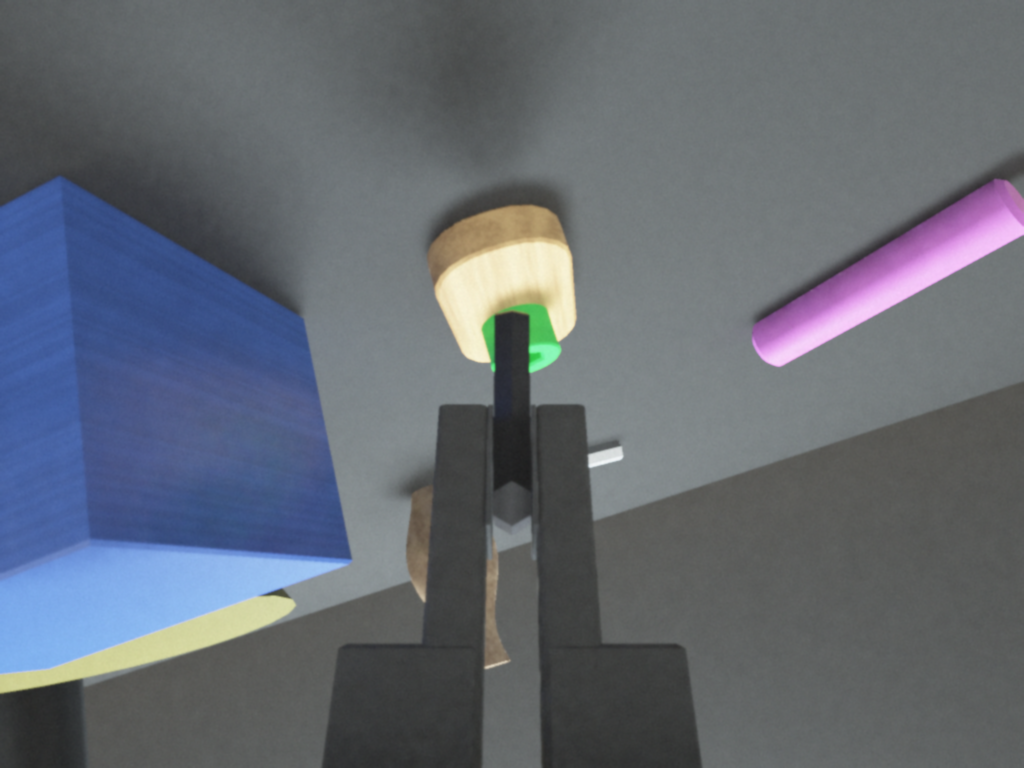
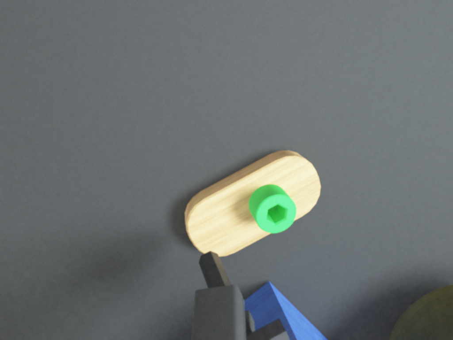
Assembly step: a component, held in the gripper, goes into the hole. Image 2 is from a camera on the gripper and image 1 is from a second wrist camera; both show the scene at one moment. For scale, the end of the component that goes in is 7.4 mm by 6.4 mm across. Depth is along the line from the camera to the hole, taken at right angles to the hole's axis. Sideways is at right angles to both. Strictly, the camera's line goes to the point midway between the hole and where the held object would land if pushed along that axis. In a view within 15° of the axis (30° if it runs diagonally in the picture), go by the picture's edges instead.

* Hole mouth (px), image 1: (526, 360)
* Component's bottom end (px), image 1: (512, 316)
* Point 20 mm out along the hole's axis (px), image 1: (553, 445)
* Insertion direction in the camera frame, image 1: [-0.27, -0.90, 0.34]
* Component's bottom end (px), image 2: (207, 257)
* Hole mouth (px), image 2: (276, 214)
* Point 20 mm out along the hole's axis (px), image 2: (298, 245)
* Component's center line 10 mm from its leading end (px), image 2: (216, 279)
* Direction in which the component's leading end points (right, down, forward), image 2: [-0.34, -0.54, 0.77]
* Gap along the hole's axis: 2.0 mm
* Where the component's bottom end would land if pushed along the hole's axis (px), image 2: (207, 253)
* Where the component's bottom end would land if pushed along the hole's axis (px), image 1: (509, 306)
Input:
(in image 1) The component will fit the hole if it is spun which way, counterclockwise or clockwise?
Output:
counterclockwise
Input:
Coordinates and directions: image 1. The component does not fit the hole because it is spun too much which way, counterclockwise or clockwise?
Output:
clockwise
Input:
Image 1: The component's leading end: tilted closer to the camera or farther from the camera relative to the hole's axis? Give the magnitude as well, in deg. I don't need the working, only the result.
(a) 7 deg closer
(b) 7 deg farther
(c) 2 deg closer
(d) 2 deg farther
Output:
c
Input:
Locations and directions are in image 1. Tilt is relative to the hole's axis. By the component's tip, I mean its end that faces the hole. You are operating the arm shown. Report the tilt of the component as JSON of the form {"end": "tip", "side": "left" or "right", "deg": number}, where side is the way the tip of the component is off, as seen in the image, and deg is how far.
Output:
{"end": "tip", "side": "right", "deg": 16}
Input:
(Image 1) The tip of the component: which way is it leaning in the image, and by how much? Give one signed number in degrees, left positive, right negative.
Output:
-16°
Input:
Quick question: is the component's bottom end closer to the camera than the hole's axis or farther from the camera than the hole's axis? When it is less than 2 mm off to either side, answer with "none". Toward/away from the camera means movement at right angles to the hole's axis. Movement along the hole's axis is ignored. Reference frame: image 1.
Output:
Closer
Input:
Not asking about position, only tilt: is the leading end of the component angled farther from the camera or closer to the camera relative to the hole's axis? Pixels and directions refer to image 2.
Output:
Closer
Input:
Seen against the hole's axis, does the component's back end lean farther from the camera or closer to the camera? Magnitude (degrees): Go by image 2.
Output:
Farther, 16 deg
